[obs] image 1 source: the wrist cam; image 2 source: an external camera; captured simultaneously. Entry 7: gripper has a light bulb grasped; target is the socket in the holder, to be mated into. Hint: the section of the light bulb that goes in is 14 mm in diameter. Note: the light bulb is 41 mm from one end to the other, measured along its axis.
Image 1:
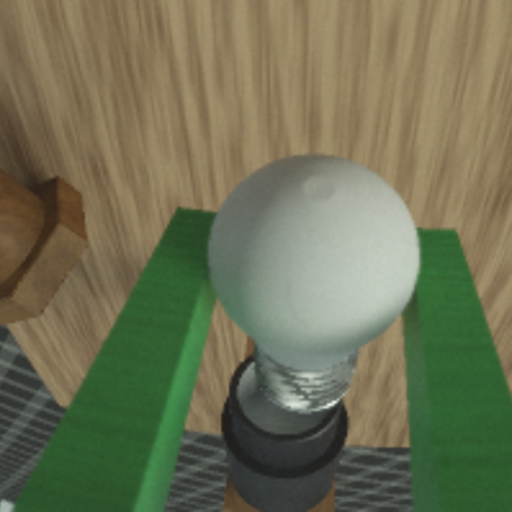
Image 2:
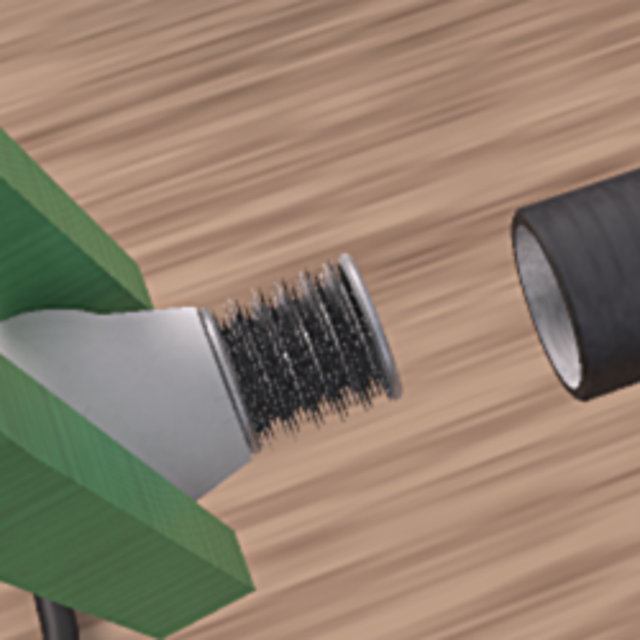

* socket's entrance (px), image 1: (285,392)
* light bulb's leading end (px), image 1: (304,371)
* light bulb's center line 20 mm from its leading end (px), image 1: (310,298)
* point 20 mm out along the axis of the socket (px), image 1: (288,341)
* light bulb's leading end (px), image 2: (376,324)
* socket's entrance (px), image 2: (547,306)
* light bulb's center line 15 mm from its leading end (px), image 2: (212,387)
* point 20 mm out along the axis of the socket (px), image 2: (332,380)
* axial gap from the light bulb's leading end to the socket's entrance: 15 mm
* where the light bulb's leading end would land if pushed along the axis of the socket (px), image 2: (536,270)
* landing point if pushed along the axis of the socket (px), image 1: (300,406)

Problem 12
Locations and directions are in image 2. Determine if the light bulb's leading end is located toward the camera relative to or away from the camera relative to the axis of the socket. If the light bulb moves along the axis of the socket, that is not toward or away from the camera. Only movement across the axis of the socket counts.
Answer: toward

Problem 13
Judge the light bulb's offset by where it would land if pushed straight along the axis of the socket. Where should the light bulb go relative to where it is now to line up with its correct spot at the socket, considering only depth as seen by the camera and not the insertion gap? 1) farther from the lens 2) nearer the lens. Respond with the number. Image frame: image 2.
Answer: 1

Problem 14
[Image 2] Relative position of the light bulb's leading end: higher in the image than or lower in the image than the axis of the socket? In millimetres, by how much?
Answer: higher, 3 mm

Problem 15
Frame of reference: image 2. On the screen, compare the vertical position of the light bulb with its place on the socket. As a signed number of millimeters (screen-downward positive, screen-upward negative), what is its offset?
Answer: -3 mm

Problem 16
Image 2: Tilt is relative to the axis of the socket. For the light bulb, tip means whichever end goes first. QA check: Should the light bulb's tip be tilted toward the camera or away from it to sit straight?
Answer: The tip should be tilted 4° away from the camera.

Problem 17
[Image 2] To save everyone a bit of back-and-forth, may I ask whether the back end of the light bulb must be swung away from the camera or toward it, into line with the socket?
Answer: Toward

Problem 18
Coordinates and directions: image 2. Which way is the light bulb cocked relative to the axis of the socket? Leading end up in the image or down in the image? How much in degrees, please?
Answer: up, 2°

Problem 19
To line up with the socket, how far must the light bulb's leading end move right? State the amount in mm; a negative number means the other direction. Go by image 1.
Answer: -2

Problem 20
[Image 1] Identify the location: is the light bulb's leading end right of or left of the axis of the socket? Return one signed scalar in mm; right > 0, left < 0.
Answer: 2

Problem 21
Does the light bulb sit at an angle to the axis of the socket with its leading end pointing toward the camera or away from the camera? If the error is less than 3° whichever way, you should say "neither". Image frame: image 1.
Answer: toward
